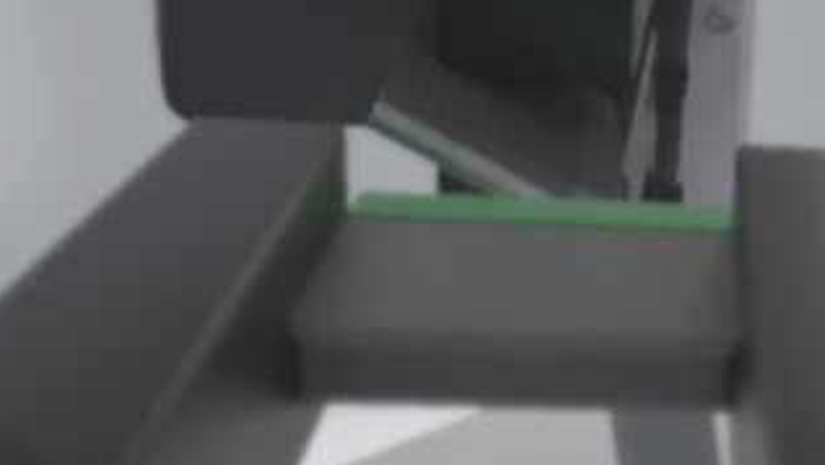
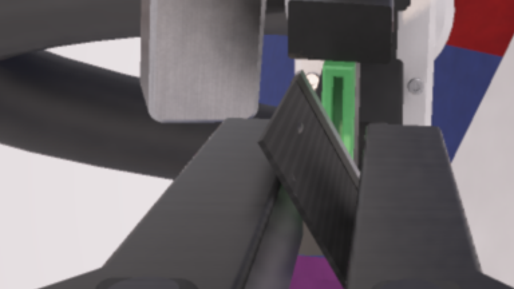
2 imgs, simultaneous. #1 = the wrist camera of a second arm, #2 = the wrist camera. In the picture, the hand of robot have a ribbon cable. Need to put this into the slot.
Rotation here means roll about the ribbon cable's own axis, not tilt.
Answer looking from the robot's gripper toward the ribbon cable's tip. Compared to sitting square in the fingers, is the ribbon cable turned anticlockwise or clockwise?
Anticlockwise
